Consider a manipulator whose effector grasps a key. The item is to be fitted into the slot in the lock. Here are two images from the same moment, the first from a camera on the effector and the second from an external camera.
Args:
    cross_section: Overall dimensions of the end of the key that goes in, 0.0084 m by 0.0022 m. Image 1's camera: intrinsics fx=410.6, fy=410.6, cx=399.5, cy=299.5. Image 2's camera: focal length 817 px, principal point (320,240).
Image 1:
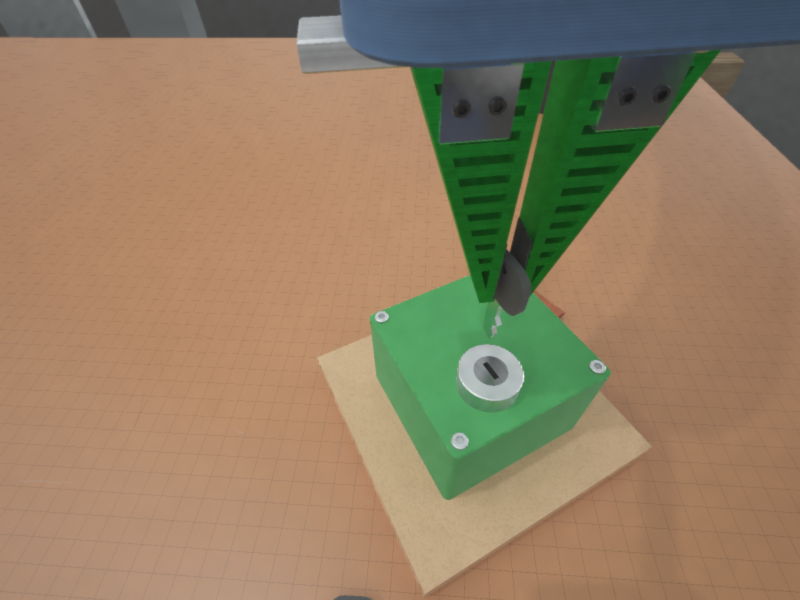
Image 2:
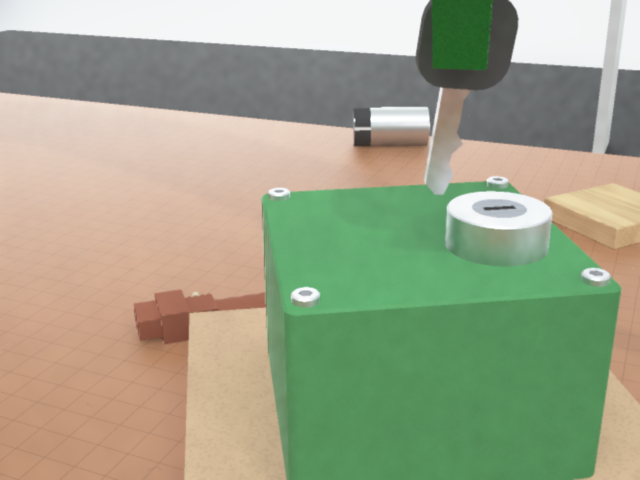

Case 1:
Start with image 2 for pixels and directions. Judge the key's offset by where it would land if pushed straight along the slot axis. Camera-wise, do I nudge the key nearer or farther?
nearer
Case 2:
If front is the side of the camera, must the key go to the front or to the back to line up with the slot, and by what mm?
To the front, 4 mm.
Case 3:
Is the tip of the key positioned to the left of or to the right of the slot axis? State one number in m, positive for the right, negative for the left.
-0.016
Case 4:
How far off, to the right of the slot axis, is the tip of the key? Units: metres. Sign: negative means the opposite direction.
-0.016
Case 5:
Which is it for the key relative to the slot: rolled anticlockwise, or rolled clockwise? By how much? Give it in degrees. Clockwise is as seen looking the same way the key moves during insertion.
1° clockwise
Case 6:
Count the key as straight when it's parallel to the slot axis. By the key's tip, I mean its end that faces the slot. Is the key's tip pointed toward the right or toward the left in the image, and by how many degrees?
Toward the left, 7°
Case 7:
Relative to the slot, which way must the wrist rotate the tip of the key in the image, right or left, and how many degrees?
Right, 7 degrees
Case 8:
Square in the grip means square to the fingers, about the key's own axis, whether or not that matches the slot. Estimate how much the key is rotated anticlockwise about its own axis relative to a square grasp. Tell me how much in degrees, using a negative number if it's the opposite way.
+19
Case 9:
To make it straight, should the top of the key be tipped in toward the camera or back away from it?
It should be tipped 4 degrees back away from the camera.
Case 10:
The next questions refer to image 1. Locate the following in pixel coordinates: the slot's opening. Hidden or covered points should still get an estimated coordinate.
(490,370)
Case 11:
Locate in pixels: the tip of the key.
(489,335)
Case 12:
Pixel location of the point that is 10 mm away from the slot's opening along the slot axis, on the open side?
(494,357)
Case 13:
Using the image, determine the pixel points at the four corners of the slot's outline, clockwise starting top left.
(482,363), (487,361), (499,377), (494,379)
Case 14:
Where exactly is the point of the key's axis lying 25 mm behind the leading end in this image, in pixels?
(497,304)
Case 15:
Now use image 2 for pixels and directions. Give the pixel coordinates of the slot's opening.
(499,208)
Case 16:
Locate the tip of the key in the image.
(438,192)
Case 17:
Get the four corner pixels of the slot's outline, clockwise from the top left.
(482,207), (513,205), (516,208), (484,210)
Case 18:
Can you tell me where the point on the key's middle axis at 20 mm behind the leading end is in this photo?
(451,122)
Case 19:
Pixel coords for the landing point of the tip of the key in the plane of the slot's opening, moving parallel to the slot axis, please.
(437,199)
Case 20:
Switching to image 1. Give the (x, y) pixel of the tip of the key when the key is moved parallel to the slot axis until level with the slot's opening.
(488,337)
